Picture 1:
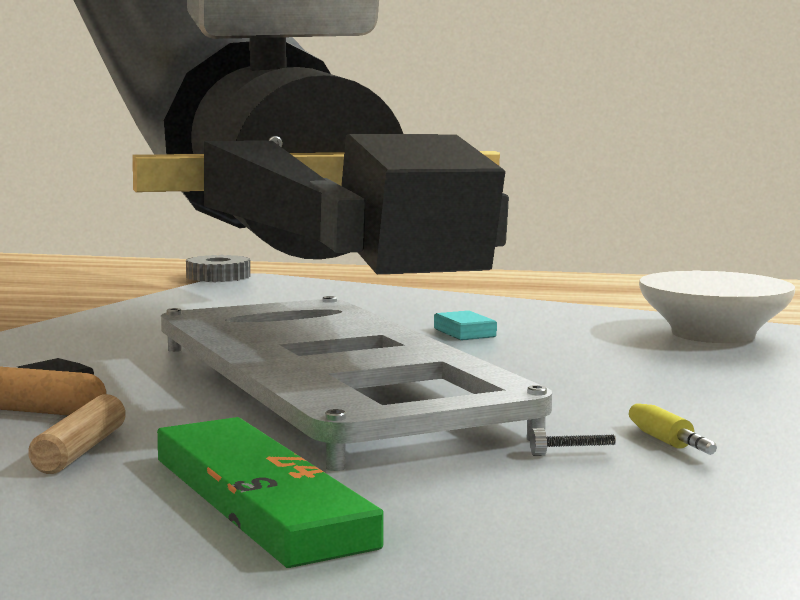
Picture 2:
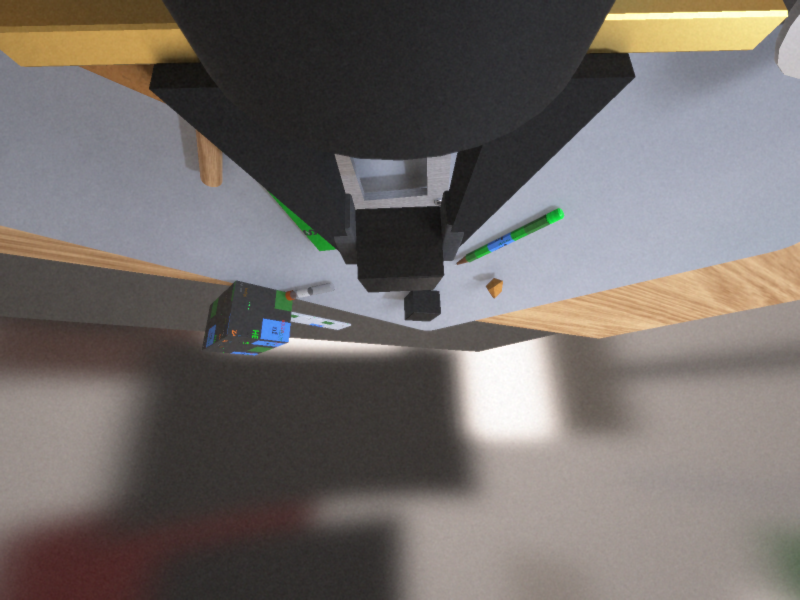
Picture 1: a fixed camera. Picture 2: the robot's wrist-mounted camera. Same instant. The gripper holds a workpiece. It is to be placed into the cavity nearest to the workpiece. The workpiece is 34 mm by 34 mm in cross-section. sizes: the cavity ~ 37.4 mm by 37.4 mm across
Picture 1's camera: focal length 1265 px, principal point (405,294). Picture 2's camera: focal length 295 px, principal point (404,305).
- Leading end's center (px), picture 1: (412,250)
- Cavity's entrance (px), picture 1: (414,381)
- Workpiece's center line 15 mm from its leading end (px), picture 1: (418,200)
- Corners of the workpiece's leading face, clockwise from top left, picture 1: (340,232), (444,229), (488,270), (376,274)
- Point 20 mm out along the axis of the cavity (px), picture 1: (415,311)
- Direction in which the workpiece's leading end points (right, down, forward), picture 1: [-0.10, 0.92, 0.38]
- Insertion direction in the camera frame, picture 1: [-0.01, 0.98, 0.18]
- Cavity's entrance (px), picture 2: (391,174)
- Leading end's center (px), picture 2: (398,222)
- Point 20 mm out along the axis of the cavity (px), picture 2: (392,206)
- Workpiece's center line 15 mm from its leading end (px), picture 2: (399,254)
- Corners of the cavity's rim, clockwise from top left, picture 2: (347,149), (426,141), (427,195), (364,200)
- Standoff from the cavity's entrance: 35.7 mm
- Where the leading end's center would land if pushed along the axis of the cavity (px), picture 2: (396,161)
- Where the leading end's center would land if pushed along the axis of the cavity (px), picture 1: (411,373)
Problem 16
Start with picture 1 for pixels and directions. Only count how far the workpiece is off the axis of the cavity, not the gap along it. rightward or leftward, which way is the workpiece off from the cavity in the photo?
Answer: leftward
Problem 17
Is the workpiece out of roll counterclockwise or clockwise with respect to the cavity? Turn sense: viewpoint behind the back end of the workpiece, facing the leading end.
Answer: Clockwise
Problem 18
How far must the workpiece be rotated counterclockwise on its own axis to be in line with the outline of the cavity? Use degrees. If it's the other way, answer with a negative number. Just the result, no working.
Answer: 5.2
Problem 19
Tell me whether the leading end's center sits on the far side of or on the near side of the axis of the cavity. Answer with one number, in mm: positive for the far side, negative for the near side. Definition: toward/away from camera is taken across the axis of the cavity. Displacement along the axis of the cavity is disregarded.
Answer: 9.3
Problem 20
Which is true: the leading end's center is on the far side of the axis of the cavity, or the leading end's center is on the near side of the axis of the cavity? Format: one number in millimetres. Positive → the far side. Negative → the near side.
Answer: 9.3
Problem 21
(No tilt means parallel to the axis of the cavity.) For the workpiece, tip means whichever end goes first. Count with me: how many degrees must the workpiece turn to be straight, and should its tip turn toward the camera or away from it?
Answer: 11.7 degrees, toward the camera.
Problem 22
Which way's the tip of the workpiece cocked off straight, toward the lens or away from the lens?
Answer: Away
